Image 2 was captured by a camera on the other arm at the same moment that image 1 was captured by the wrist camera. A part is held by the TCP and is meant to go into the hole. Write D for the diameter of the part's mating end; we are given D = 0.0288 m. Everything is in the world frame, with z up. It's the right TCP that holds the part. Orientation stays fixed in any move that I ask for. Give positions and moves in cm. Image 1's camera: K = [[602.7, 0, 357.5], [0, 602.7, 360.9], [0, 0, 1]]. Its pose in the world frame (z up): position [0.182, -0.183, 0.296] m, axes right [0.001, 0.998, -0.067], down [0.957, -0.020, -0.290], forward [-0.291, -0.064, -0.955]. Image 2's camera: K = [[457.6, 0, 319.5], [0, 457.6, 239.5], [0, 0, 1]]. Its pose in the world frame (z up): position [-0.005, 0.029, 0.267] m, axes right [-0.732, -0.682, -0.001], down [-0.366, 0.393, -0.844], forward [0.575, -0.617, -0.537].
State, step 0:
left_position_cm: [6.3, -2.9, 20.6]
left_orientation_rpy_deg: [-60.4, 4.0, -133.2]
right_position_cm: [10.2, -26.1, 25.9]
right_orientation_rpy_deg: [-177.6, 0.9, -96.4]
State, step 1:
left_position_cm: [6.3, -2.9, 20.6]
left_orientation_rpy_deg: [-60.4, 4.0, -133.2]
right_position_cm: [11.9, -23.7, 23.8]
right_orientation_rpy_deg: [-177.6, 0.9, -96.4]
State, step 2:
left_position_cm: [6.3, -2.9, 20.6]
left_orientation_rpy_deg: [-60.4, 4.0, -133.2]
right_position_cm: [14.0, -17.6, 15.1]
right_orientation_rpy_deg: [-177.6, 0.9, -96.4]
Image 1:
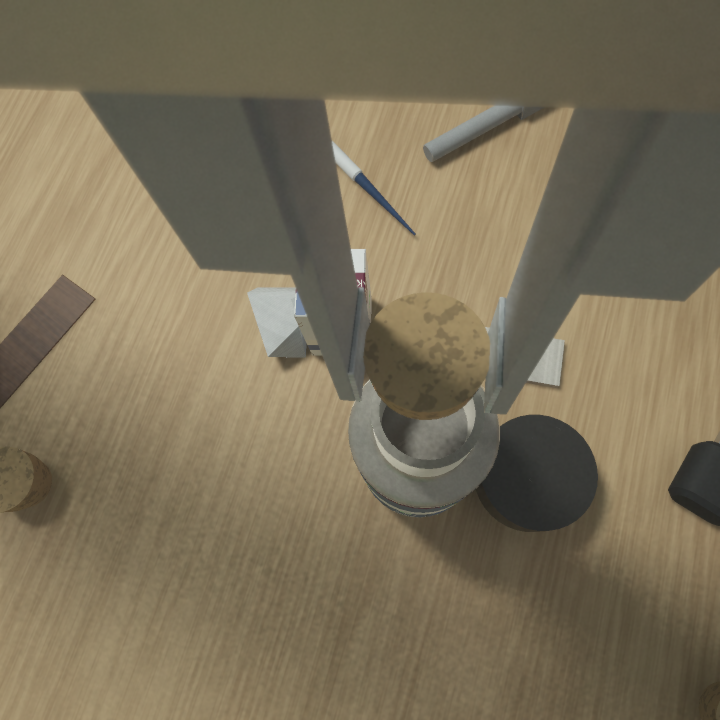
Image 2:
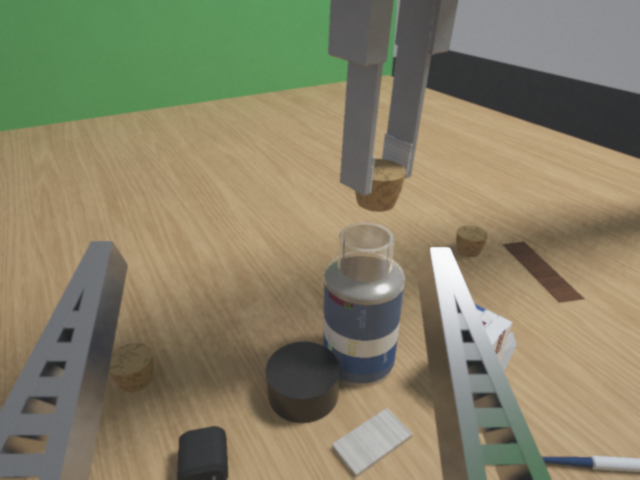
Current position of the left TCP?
[6.3, -2.9, 20.6]
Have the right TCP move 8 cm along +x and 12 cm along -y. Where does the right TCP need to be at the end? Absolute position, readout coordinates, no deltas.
[22.0, -29.6, 15.1]
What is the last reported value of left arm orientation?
[-60.4, 4.0, -133.2]
